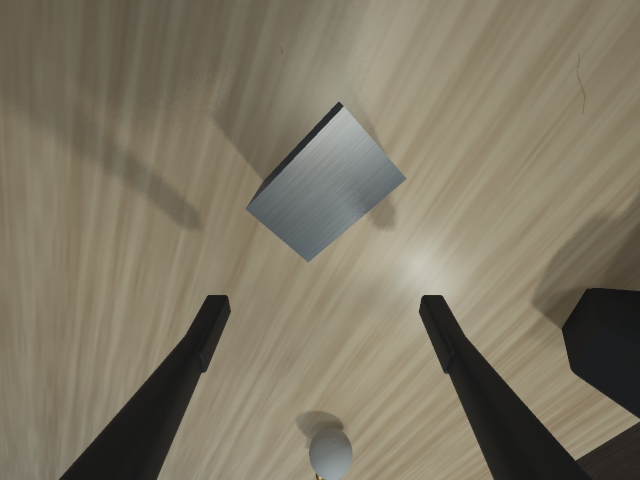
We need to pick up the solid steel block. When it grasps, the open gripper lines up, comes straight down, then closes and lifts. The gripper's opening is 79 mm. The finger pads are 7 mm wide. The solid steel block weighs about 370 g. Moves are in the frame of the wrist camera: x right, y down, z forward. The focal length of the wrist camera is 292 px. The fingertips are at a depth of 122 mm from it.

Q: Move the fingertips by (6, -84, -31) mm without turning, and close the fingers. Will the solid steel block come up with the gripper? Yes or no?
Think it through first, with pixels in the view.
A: Open fingertips: (219, 55) and (475, 52)
Their height above the table: 20 mm
Way in: clear.
Between the pads: nothing. They close 10 mm to the side of it.
Answer: No
